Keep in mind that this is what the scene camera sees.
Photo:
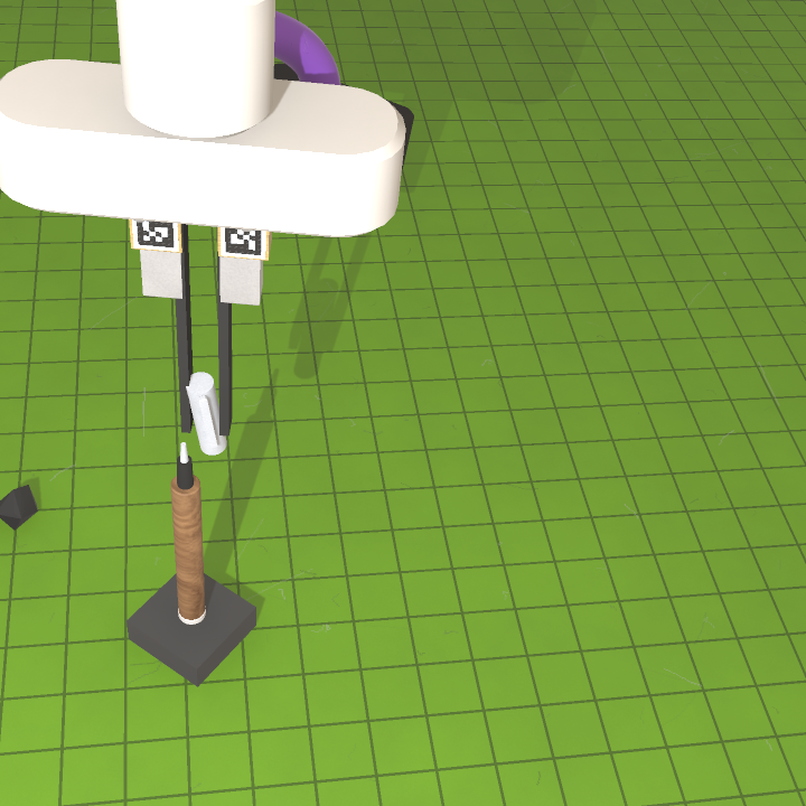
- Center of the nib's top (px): [183, 444]
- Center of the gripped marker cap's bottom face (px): [213, 444]
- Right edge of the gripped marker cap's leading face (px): [226, 443]
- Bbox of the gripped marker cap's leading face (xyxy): [200, 434, 226, 455]
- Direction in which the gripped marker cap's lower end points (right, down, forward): [0.01, 0.60, 0.80]
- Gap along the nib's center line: 1.6 mm
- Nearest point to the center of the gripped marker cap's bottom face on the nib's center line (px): [183, 441]
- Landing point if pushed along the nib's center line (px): [213, 447]
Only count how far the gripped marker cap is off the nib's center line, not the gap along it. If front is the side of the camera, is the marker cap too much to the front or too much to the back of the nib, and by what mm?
Too much to the front, 2.5 mm.
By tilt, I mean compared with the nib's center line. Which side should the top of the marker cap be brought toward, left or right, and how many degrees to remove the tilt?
Right, 7°
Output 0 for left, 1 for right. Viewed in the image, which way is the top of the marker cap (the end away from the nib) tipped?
0
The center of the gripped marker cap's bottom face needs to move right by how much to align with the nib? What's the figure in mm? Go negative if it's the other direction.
-12.0
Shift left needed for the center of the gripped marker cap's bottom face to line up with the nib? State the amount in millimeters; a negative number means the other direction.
+12.0
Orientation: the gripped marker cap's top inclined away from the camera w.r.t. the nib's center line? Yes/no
No
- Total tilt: 9°
